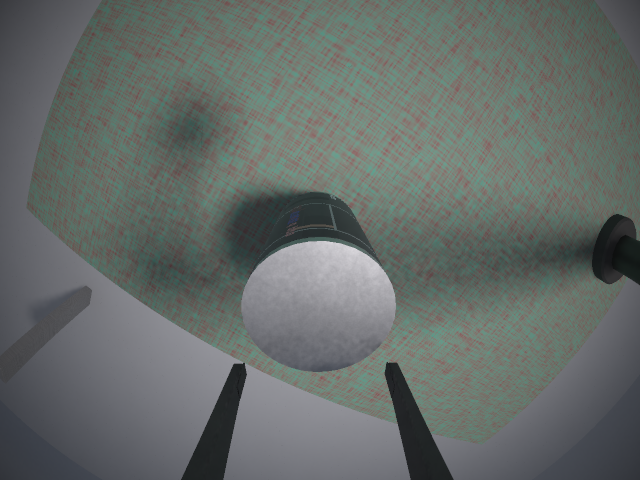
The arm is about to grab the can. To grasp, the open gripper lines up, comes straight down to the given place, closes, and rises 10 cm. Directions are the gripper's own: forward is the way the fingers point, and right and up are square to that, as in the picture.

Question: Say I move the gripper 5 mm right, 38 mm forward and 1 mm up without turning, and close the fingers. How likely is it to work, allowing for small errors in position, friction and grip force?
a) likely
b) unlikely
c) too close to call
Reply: b

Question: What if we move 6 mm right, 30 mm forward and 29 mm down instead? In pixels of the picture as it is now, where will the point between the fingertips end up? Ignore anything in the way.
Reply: (325, 371)

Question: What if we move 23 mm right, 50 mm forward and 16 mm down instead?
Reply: (350, 335)

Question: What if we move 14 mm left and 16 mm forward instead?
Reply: (288, 349)

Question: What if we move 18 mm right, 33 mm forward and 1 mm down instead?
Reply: (347, 331)

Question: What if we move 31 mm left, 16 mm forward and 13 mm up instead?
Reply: (253, 329)

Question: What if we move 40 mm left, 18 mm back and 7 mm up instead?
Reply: (222, 382)

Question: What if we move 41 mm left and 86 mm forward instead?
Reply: (259, 288)

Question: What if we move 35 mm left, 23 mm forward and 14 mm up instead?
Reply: (249, 319)
